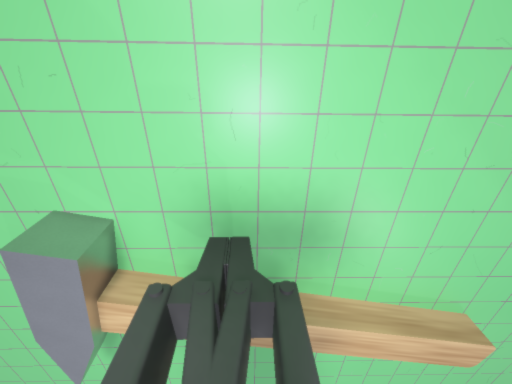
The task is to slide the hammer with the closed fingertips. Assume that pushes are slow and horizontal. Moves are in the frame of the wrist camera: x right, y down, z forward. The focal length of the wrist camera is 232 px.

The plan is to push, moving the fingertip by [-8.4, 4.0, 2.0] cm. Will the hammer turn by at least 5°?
Yes.

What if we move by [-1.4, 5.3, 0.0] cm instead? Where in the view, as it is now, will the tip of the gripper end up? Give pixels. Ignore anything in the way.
[200, 369]

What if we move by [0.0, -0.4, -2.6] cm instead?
[222, 262]
